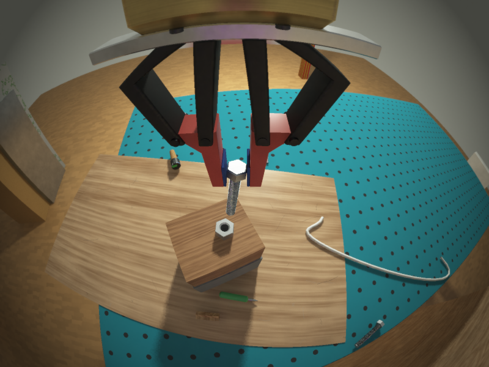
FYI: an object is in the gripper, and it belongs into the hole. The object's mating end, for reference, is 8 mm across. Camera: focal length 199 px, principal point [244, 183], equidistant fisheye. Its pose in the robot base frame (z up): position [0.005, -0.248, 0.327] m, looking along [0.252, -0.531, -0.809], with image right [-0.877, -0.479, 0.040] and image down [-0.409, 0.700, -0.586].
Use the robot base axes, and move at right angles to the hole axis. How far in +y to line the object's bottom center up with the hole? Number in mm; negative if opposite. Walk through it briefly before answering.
Move right ≈ -6.6 mm, along [-0.82, -0.58, 0.00]
Move away from the camera ≈ -0.7 mm, along [0.58, -0.82, 0.00]
y: -6.6 × -0.58 + -0.7 × -0.82 = 4.4 mm
=> 4.4

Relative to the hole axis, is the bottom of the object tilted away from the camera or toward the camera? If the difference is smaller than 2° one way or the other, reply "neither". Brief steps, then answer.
Bottom at [230, 211]
50 mm back along its center line: [236, 173]
If it were straight, that would be at [229, 175]
The difference has a component of 1.5 px away from the camera
At about 1.22 px/mm, that's 1.5 / 1.22 = 1.2 mm
Its upper end leans asin(1.2 / 50) = 1° that way, so its bottom points toward the camera
=> neither

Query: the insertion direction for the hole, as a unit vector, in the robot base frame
[0.00, 0.00, -1.00]

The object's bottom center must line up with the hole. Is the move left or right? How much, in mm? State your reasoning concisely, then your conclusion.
Bottom at [230, 211], hole at [224, 227]
Gap along the axis ≈ 30.3 mm
Pushed straight in, it lands at [231, 226]
Its miss has a component of 6.7 px right
Scale that way ≈ 1.02 px/mm
Offset = 6.7 / 1.02 = 6.6 mm
=> left, 6.6 mm

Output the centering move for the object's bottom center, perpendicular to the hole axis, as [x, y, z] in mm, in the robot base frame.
[5.0, 4.4, 0.0]

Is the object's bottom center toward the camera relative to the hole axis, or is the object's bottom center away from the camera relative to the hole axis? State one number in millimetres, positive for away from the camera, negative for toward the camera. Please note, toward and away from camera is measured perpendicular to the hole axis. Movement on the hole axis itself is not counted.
0.7

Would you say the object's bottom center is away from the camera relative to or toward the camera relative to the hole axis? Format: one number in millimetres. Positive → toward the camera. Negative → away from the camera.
-0.7
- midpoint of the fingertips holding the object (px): [236, 176]
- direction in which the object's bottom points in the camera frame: [-0.13, 0.61, 0.78]
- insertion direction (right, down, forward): [-0.04, 0.59, 0.81]
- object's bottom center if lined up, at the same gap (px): [222, 213]
